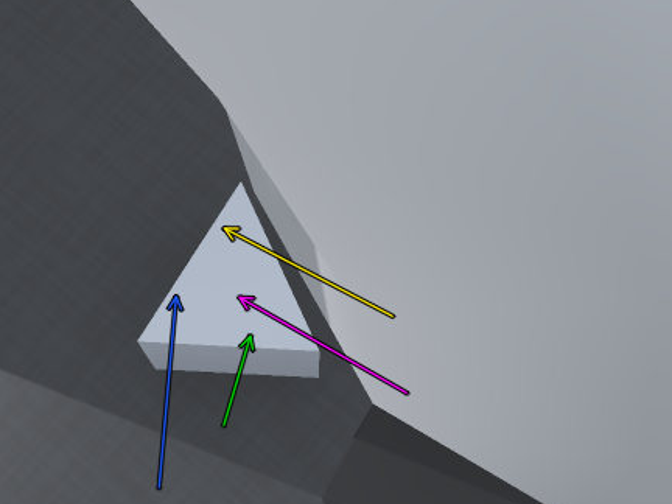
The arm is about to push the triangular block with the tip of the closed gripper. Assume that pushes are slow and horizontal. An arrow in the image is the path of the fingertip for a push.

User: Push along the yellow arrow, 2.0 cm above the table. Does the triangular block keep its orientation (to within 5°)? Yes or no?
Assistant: No
